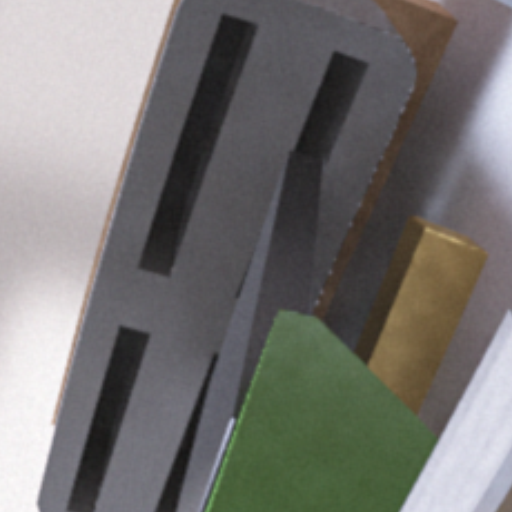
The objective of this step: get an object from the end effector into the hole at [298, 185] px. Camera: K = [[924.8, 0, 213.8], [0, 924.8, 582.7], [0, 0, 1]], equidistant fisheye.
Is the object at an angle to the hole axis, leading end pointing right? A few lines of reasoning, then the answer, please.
Leading end at (262, 278)
50 mm back along its center line: (235, 408)
If it were straight, that would be at (261, 418)
The difference has a component of 25.2 px left
At about 6.38 px/mm, that's 25.2 / 6.38 = 3.9 mm
Its tail end leans asin(3.9 / 50) = 4° that way, so its leading end points right
=> Yes
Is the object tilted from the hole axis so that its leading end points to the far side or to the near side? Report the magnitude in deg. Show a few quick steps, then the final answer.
Leading end at (262, 278)
50 mm back along its center line: (235, 408)
If it were straight, that would be at (261, 418)
The difference has a component of 10.6 px to the near side
At about 5.23 px/mm, that's 10.6 / 5.23 = 2.0 mm
Its tail end leans asin(2.0 / 50) = 2° that way, so its leading end points to the far side
=> 2° to the far side
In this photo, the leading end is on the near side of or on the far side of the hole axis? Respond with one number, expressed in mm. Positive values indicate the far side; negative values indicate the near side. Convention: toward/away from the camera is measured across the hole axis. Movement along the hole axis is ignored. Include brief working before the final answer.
Leading end at (262, 278), hole at (298, 185)
Gap along the axis ≈ 2.8 mm
Pushed straight in, it lands at (262, 272)
Its miss has a component of 86.1 px to the far side
Scale that way ≈ 4.53 px/mm
Offset = 86.1 / 4.53 = 19.0 mm
=> 19.0
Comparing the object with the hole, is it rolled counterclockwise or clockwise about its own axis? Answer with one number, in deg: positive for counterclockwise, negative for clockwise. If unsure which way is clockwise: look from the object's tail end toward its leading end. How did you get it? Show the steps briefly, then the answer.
Across its leading end, its midline runs from (247, 273) to (278, 283)
Matched to the hole, that would run from (247, 272) to (278, 283)
So it's rolled about 2° counterclockwise
=> 2
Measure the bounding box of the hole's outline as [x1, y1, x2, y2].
[235, 50, 369, 307]
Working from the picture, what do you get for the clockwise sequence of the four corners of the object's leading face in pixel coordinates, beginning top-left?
(289, 149), (323, 160), (239, 392), (210, 383)
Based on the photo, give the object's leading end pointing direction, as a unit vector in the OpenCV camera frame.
[0.13, -0.68, 0.72]
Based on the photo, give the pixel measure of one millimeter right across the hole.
5.2
